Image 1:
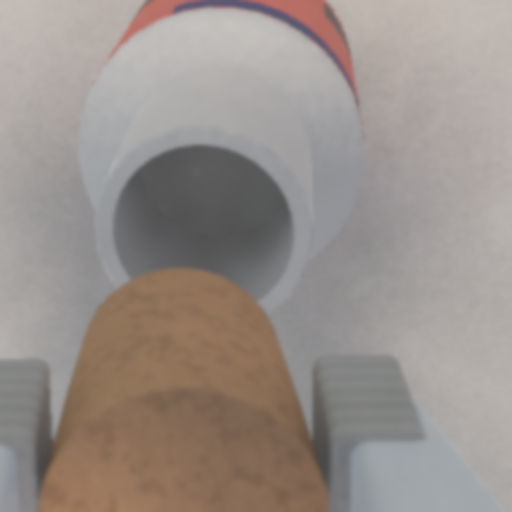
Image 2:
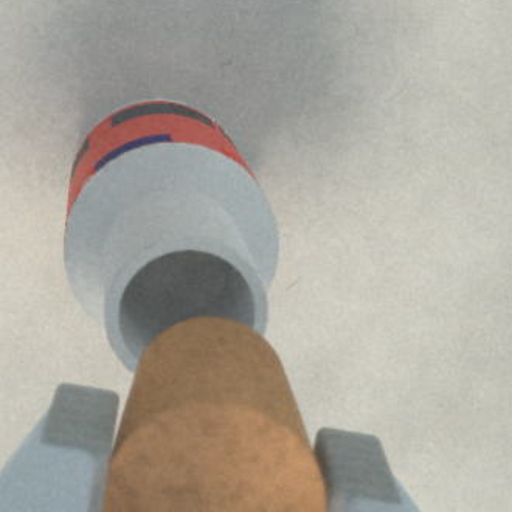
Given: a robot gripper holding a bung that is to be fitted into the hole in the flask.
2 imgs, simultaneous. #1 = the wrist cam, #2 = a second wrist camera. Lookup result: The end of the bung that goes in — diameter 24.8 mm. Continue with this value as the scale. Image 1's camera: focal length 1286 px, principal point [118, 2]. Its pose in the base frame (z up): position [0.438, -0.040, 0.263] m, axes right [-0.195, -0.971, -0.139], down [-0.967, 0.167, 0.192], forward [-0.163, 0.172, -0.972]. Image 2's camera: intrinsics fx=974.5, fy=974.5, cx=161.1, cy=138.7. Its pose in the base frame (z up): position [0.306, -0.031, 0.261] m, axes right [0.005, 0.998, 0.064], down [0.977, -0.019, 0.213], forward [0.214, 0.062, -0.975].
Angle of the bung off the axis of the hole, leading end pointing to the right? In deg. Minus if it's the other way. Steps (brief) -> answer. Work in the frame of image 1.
Leading end at [180, 362]
20 mm back along its center line: [182, 458]
If it were straight, that would be at [161, 457]
The difference has a component of 20.8 px to the right
At about 10.28 px/mm, that's 20.8 / 10.28 = 2.0 mm
Its tail end leans asin(2.0 / 20) = 6° that way, so its leading end points to the left
Answer: -6

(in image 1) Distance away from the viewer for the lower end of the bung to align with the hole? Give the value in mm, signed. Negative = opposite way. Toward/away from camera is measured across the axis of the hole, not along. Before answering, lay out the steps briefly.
Image 1: leading end at [180, 362], hole at [202, 231]
Image 2: leading end at [210, 389], hole at [187, 315]
Let g be the gap along the axis, d the offset away from image 1's camera, and s the offset to the right in image 1
s ≈ 0.6 mm
In image 1 it looks 14.8 mm out along the axis: 0.37 g + 0.93 d = 14.8
In image 2 it looks 11.2 mm out along the axis: 0.39 g - 0.76 d - 0.51 s = 11.2
Solving: g = 34.1 mm, d = 2.4 mm
Answer: -2.4
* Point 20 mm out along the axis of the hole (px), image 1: [190, 291]
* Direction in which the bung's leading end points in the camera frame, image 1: [0.04, -0.19, 0.98]
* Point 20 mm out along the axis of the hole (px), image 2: [198, 363]
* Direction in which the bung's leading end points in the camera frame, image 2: [0.04, -0.19, 0.98]
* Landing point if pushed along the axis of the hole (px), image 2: [189, 302]
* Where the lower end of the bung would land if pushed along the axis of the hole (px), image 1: [203, 248]
